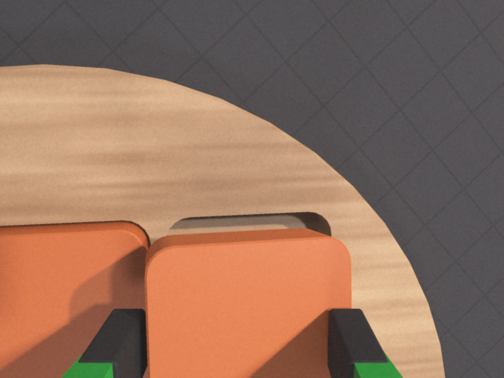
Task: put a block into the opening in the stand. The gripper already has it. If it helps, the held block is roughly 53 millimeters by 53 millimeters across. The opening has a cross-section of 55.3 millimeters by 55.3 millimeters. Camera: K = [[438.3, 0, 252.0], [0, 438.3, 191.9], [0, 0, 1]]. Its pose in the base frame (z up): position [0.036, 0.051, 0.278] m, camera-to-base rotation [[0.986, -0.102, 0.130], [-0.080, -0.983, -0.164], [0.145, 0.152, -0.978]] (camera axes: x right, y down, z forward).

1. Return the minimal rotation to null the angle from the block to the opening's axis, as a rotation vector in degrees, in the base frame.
[6, -5, 0]

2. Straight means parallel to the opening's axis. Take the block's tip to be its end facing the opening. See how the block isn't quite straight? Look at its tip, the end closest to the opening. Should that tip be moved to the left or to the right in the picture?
Right

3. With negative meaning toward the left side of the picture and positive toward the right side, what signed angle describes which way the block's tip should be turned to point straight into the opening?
+6°

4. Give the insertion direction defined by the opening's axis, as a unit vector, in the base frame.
[0.00, 0.00, -1.00]

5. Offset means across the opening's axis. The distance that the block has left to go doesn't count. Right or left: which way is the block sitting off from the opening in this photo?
left

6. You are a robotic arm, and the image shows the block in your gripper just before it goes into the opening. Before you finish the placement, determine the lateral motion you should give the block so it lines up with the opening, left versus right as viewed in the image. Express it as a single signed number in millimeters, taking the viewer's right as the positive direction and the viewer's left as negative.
+6.0 mm

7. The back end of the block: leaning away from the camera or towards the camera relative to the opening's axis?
towards

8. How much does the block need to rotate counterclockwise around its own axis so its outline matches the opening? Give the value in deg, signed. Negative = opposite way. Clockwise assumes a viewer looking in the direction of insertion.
1
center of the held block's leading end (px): (239, 320)
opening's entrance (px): (251, 294)
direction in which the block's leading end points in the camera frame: [-0.23, -0.04, 0.97]
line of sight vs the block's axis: 22 degrees
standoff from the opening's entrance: 1.71 cm
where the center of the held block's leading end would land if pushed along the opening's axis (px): (233, 297)
